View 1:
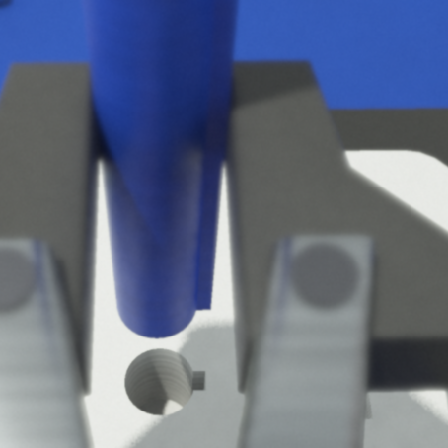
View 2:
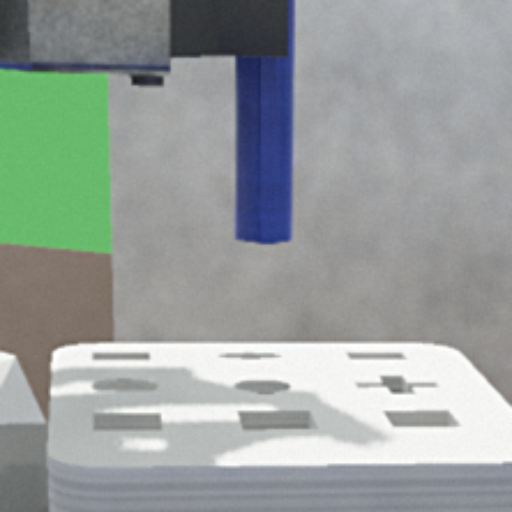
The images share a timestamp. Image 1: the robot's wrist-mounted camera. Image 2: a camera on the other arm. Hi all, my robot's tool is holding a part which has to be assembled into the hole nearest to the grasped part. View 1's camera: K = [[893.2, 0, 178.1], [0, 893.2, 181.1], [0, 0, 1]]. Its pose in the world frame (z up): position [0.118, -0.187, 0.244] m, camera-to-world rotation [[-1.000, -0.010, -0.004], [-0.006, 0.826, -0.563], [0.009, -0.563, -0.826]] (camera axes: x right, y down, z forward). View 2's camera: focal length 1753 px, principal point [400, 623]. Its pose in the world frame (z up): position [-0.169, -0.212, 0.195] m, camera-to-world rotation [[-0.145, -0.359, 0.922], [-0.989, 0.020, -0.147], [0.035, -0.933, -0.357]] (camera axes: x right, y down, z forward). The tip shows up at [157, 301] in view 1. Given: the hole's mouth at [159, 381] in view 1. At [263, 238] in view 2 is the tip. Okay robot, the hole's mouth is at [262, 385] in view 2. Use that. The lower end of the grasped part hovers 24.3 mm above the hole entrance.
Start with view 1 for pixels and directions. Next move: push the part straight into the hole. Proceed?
Yes. It's lined up and straight, so guide it straight in.
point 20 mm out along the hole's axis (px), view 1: [158, 317]
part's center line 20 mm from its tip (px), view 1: [154, 208]
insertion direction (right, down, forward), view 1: [-0.01, 0.56, 0.83]
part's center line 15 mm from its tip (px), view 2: [264, 143]
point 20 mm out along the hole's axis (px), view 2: [263, 265]
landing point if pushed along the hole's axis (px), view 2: [262, 385]
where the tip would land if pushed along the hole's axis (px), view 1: [159, 381]
